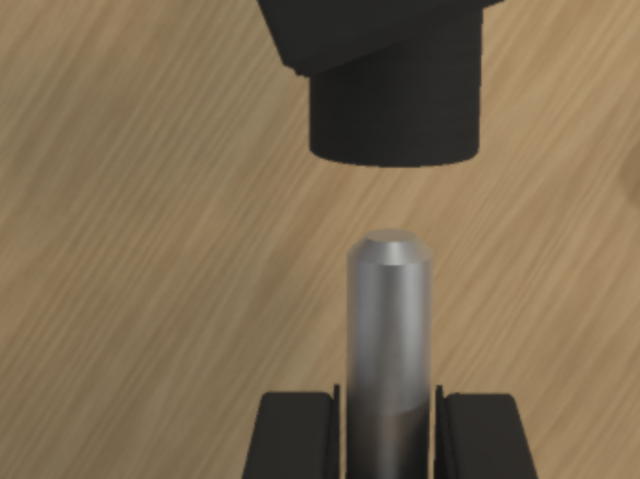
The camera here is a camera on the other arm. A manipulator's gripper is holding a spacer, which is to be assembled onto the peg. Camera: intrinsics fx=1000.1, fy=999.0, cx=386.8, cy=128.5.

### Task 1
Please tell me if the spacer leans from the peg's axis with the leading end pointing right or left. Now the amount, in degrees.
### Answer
0 deg
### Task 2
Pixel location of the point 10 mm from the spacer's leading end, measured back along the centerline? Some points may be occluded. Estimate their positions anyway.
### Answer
(395, 61)
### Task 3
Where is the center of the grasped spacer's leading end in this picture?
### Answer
(393, 151)
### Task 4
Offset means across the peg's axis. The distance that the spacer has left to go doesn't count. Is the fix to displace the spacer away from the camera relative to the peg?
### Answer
No
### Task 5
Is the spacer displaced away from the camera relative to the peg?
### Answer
Yes
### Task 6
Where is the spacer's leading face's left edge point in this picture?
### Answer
(309, 149)
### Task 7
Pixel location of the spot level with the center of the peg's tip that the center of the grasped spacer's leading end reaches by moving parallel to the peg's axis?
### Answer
(392, 220)
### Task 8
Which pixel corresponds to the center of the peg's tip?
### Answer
(390, 235)
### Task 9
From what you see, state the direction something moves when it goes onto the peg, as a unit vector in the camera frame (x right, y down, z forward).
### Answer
[-0.01, 0.99, 0.16]
